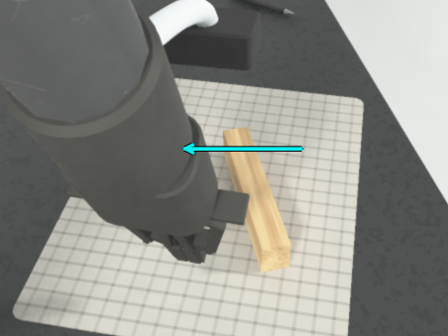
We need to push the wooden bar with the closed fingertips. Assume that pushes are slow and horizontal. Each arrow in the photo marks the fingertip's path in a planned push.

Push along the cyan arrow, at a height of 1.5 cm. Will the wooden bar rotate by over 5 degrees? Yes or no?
Yes
